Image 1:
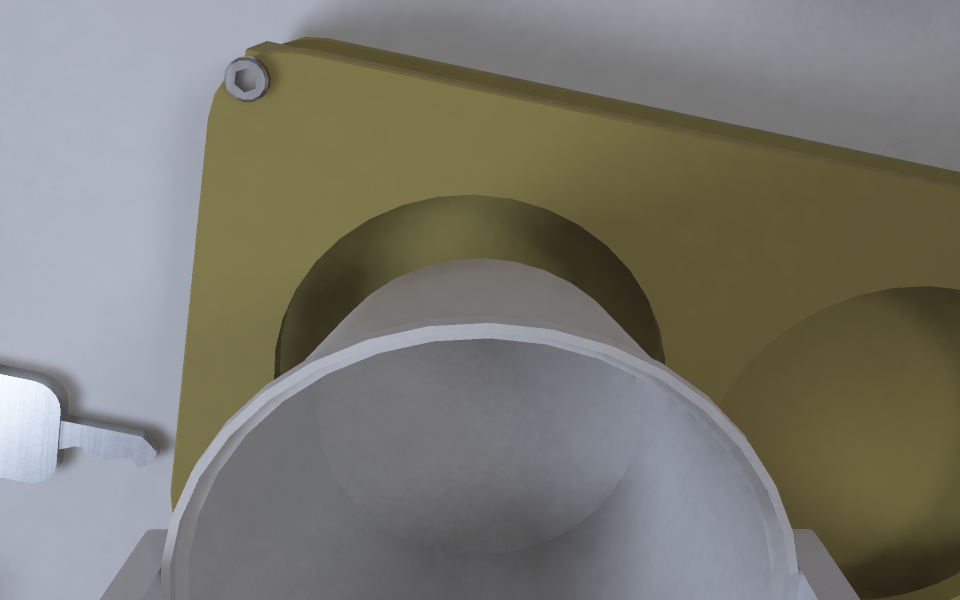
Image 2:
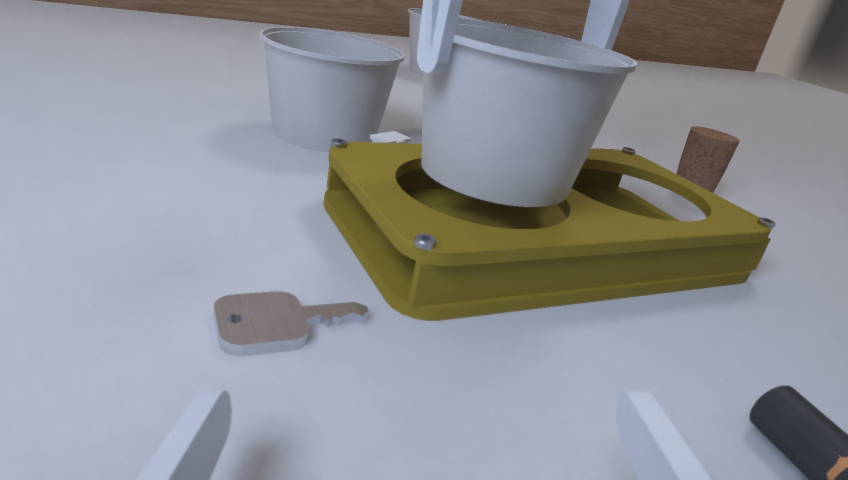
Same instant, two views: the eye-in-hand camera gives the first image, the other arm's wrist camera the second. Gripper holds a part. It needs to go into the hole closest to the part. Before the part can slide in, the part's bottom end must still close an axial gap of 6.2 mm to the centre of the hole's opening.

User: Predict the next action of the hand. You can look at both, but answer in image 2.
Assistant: It's lined up and straight, so push it straight in.
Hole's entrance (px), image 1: x=469, y=385
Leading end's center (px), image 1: x=479, y=416
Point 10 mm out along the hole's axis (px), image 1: x=469, y=413
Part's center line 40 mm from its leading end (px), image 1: x=479, y=571
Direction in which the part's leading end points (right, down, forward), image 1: [0.00, -0.35, 0.94]
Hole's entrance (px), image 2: x=482, y=188
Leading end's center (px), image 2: x=494, y=175
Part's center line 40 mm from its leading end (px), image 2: x=521, y=64
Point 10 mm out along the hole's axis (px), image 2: x=488, y=163
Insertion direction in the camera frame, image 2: [-0.17, 0.88, 0.44]
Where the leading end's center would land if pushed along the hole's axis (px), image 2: x=490, y=191
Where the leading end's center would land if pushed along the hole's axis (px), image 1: x=479, y=399

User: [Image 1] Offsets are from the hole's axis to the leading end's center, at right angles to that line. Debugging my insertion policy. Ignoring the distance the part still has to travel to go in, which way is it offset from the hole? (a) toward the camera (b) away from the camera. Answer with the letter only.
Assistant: b

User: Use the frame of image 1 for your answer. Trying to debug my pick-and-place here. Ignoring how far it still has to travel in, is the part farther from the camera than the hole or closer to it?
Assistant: Farther
